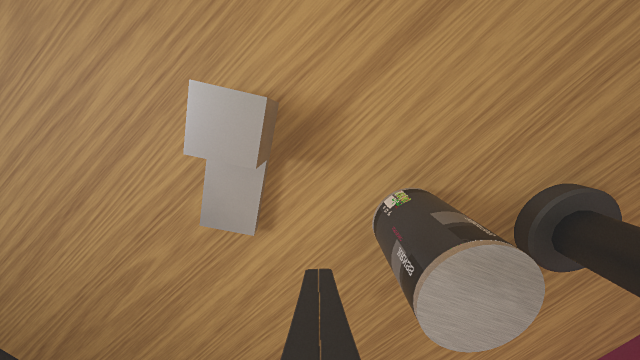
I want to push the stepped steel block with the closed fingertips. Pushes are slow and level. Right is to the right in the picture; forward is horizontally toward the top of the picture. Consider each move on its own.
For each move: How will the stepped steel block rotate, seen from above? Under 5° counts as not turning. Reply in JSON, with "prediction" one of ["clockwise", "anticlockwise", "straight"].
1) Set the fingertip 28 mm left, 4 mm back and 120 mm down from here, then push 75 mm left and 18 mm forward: {"prediction": "clockwise"}
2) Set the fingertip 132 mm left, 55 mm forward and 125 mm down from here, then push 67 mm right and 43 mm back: {"prediction": "anticlockwise"}
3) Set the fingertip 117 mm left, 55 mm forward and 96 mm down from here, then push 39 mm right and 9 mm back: {"prediction": "straight"}
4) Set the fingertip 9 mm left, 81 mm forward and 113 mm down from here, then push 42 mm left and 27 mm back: {"prediction": "anticlockwise"}
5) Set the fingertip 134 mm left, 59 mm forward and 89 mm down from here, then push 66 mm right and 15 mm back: {"prediction": "straight"}
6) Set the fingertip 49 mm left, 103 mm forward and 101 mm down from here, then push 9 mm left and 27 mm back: {"prediction": "straight"}
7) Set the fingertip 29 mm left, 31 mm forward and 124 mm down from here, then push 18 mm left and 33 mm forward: {"prediction": "anticlockwise"}
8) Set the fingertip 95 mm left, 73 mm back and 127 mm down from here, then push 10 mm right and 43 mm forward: {"prediction": "straight"}
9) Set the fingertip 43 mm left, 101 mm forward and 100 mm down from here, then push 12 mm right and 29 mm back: {"prediction": "clockwise"}
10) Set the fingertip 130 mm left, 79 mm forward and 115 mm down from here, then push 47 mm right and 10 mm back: {"prediction": "clockwise"}
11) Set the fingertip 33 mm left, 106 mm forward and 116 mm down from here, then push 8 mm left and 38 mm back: {"prediction": "clockwise"}
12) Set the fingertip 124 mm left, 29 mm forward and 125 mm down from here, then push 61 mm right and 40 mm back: {"prediction": "anticlockwise"}
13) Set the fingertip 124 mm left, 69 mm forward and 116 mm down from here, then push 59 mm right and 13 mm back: {"prediction": "clockwise"}
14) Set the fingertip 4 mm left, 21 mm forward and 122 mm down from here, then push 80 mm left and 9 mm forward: {"prediction": "clockwise"}
